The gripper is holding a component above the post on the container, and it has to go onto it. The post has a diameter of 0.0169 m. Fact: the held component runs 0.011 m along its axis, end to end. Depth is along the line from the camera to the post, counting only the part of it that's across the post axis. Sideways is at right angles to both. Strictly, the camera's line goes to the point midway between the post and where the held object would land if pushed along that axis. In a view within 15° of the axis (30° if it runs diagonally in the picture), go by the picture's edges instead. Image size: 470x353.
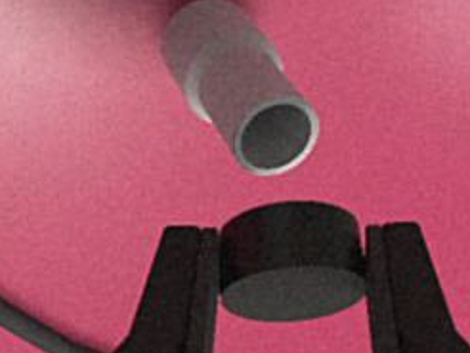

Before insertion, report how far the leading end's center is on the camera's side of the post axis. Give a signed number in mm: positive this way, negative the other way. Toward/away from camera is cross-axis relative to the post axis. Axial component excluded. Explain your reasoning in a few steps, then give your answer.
Leading end at (288, 233), post at (276, 137)
Gap along the axis ≈ 21.4 mm
Pushed straight on, it lands at (244, 164)
Its miss has a component of 3.9 px away from the camera
Scale that way ≈ 4.3 px/mm
Offset = 3.9 / 4.3 = 0.9 mm
Answer: -0.9

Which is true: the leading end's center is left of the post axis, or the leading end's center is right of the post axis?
Left

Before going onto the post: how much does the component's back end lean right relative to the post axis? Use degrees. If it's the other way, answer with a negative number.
-25

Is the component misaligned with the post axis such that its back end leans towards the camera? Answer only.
No

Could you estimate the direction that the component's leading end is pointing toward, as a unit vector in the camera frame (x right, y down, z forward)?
[-0.05, -0.75, 0.66]

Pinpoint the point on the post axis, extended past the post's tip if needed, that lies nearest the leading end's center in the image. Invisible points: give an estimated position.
(325, 203)
